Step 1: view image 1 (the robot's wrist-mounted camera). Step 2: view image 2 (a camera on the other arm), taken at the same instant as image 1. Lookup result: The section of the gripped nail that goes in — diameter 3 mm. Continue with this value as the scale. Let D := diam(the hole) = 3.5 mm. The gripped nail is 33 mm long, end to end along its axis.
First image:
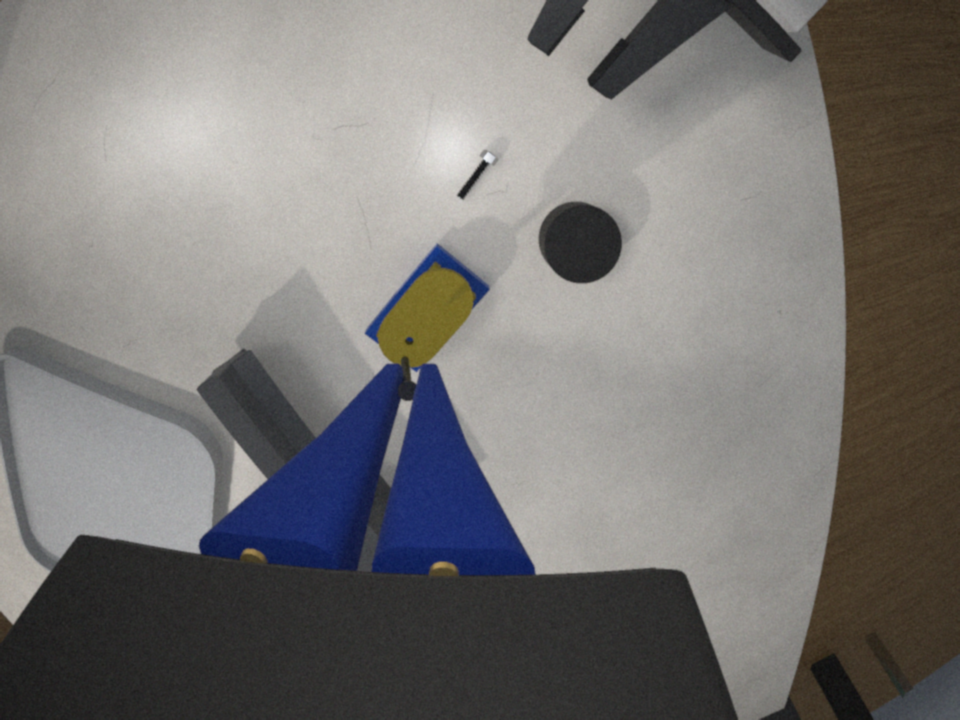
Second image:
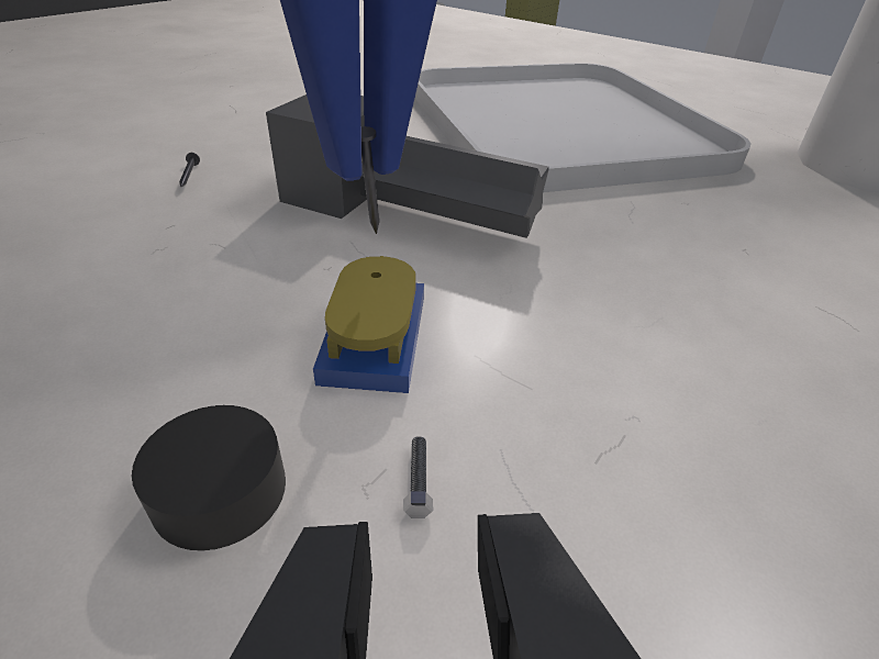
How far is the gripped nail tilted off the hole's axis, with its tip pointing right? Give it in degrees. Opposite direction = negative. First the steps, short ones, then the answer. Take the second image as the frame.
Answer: Tip at (376, 233)
30 mm back along its center line: (364, 142)
If it were straight, that would be at (372, 137)
The difference has a component of 7.8 px left
At about 3.68 px/mm, that's 7.8 / 3.68 = 2.1 mm
Its rear end leans asin(2.1 / 30) = 4° that way, so its tip points right
=> 4
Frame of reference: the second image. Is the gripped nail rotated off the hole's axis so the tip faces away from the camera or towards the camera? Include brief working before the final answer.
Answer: If it were straight, the gripped nail would be seen about 61° from end-on
It's seen about 55° from end-on
Its rear end leans 61 - 55 = 6° towards the camera, so its tip points away from the camera
=> Away
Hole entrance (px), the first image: (409, 341)
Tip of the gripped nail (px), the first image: (404, 356)
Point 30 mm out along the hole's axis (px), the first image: (403, 372)
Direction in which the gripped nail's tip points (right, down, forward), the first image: [-0.17, -0.34, 0.92]
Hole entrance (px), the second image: (376, 275)
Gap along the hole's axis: 15.0 mm
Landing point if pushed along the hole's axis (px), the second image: (377, 274)
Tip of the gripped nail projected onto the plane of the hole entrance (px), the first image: (407, 341)
